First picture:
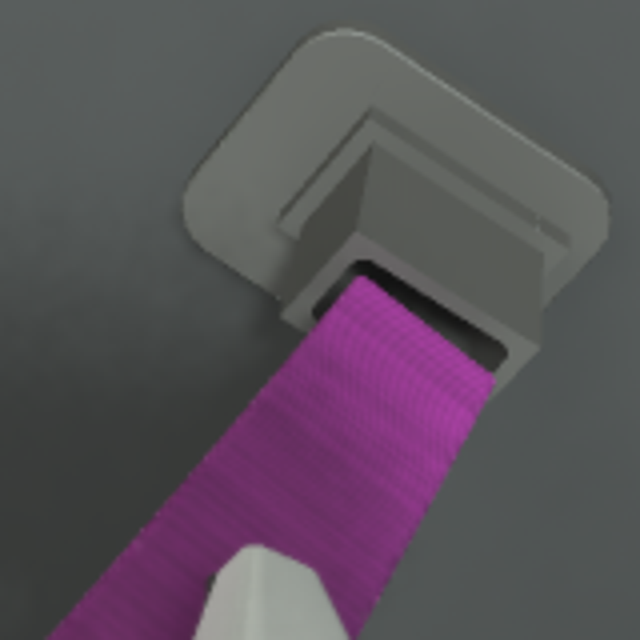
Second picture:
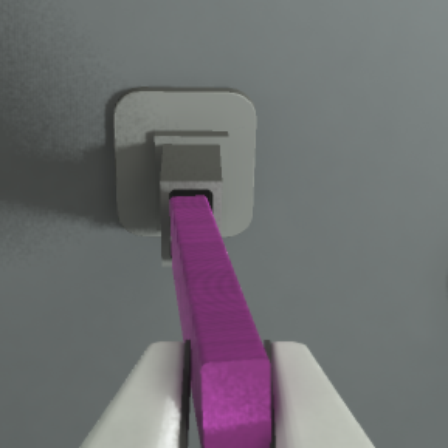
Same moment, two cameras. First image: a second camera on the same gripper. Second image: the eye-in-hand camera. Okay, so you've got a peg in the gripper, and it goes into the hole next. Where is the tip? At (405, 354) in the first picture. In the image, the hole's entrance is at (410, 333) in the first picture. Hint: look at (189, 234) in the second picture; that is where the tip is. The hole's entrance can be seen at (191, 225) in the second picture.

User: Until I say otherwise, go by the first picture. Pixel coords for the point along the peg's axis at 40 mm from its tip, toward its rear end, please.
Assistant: (281, 535)
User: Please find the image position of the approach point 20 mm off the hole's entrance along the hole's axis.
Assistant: (393, 455)
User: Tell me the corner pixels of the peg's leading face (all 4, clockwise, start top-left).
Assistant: (359, 272), (499, 380), (450, 435), (313, 328)
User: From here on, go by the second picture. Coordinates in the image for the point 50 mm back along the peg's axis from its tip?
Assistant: (214, 333)
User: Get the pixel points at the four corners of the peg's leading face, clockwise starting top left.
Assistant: (169, 196), (207, 195), (209, 270), (172, 271)
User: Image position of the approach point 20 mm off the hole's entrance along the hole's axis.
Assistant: (190, 279)
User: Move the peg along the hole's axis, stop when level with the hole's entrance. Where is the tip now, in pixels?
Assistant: (189, 225)
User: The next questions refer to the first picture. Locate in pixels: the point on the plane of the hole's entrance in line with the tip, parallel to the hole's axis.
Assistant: (408, 335)
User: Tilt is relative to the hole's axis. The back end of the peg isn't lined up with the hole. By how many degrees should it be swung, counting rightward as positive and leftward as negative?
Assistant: +11°
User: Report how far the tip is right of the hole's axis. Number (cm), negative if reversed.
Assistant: -0.02
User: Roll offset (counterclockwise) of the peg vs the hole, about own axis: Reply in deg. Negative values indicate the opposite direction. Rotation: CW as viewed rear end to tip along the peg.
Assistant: 1
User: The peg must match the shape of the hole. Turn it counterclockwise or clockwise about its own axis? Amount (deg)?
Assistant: Clockwise, 1°
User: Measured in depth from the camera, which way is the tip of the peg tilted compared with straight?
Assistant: Away from the camera
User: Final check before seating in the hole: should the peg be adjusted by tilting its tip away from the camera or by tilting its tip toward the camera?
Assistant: It should be adjusted by tilting its tip 11° toward the camera.
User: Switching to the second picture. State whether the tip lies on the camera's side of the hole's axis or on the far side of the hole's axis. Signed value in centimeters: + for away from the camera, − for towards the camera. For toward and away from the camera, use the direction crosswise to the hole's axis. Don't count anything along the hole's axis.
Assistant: 0.00
